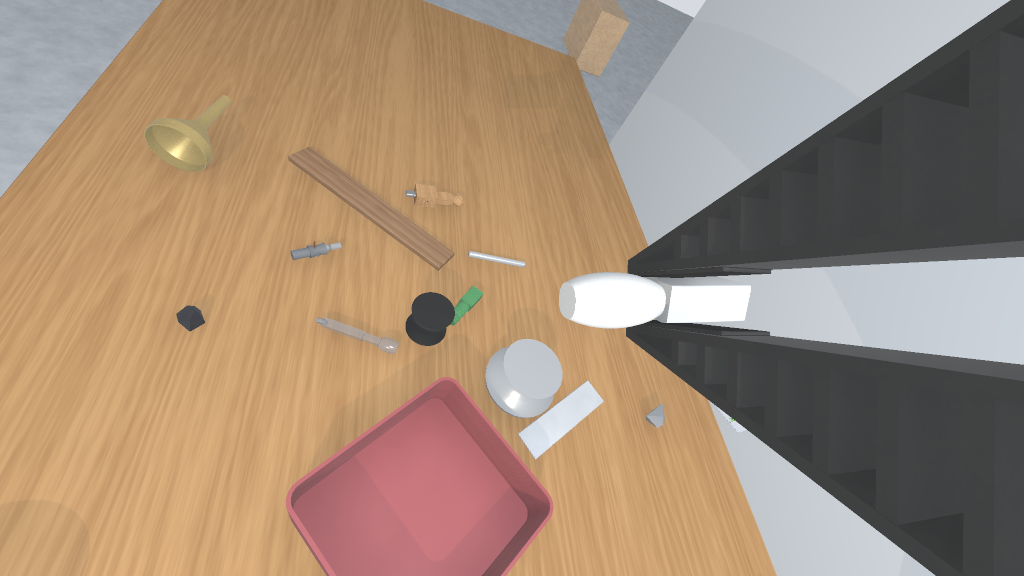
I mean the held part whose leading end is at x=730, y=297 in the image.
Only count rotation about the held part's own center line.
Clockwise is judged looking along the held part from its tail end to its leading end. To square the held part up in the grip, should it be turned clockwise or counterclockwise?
counterclockwise
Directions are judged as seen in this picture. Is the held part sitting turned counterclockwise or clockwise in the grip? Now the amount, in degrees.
clockwise, 14°
